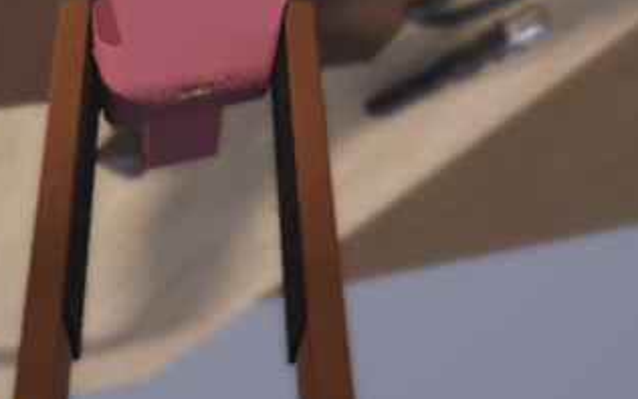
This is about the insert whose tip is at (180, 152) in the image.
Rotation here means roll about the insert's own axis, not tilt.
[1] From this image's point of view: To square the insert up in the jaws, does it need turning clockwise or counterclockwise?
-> clockwise

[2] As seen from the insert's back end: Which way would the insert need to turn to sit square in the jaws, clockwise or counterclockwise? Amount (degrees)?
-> clockwise, 15°

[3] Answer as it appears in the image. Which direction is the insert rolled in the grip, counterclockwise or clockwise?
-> counterclockwise

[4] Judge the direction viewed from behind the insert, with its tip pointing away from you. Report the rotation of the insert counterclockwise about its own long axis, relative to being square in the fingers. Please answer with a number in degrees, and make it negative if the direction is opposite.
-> +15
